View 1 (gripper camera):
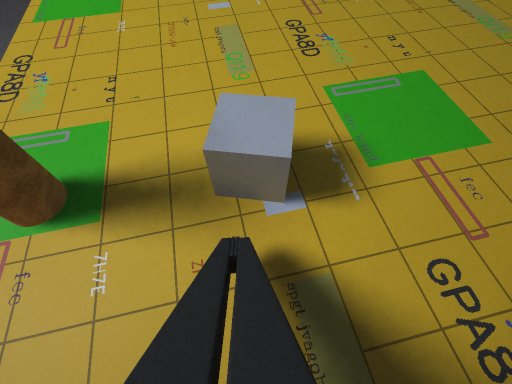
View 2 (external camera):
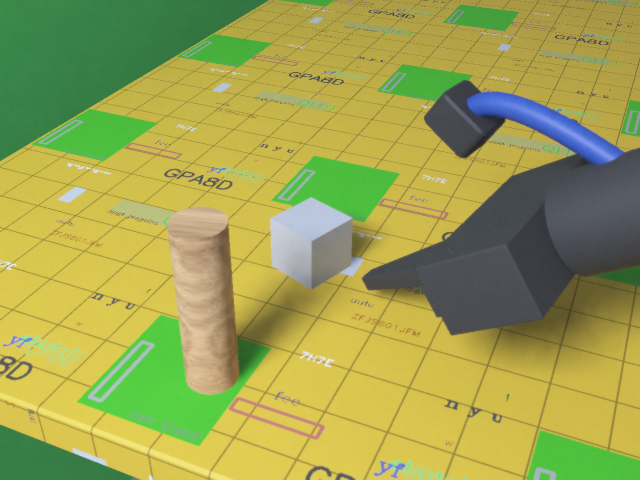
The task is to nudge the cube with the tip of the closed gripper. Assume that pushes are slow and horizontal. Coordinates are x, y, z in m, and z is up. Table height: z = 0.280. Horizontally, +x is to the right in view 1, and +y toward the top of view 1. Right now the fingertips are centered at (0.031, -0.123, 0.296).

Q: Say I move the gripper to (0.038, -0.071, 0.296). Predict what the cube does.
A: It slides along with almost no turn.
